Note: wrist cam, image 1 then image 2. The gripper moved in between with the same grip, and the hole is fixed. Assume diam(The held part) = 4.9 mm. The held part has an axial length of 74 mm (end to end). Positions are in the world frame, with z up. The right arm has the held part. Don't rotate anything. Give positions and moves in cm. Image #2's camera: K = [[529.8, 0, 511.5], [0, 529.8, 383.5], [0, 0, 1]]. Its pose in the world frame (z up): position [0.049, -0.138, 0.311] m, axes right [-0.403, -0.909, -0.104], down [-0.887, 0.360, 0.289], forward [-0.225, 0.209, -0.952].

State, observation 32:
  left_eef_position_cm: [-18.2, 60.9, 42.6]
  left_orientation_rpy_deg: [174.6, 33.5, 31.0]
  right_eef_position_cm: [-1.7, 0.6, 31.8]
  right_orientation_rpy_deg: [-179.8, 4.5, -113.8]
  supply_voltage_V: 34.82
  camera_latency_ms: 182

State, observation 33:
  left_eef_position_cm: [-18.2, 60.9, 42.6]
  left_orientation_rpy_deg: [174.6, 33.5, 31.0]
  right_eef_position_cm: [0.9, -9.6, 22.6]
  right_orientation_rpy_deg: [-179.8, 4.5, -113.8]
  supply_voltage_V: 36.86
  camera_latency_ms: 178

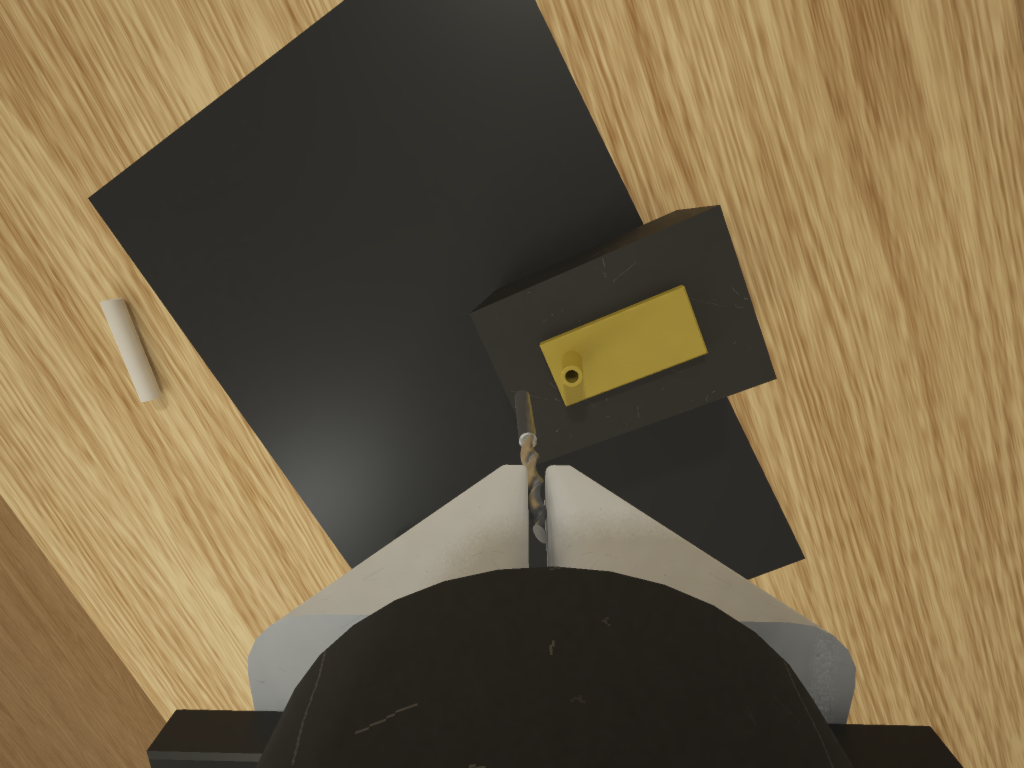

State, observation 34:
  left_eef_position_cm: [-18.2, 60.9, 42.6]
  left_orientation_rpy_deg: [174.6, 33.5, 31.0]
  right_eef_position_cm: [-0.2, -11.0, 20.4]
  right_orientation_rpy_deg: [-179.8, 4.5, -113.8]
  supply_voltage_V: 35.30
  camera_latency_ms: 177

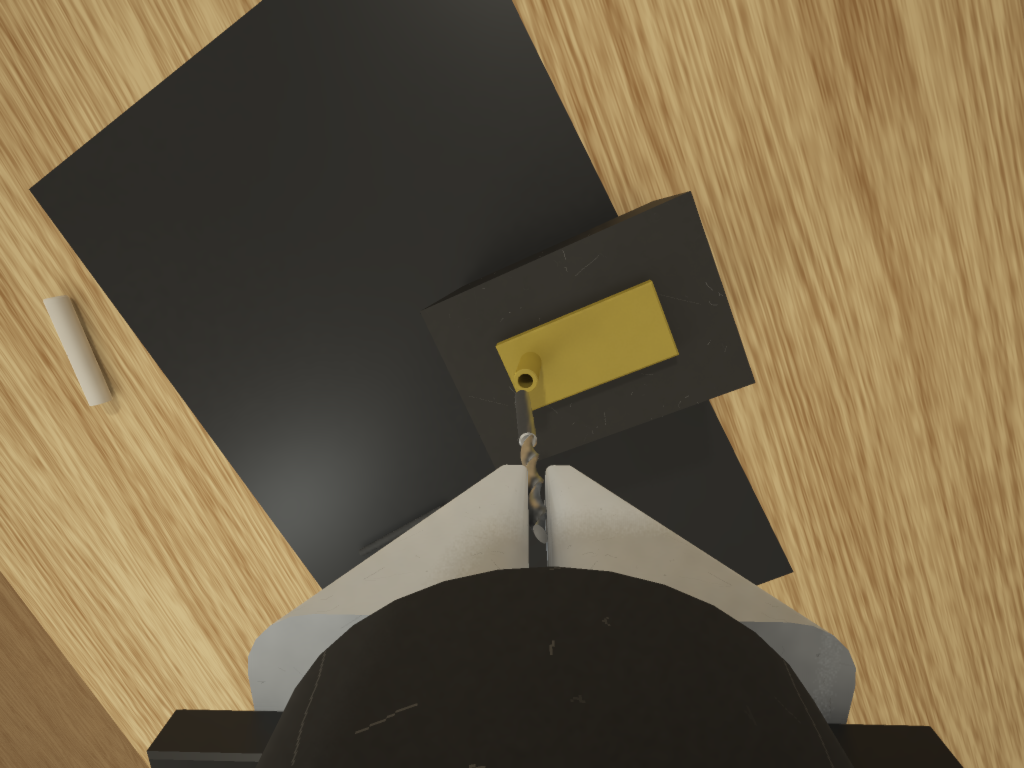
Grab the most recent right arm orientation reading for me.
[-179.8, 4.5, -113.8]
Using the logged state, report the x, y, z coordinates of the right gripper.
[-0.2, -11.0, 20.4]
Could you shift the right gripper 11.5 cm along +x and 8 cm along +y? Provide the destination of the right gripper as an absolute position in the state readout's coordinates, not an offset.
[11.3, -3.0, 20.4]
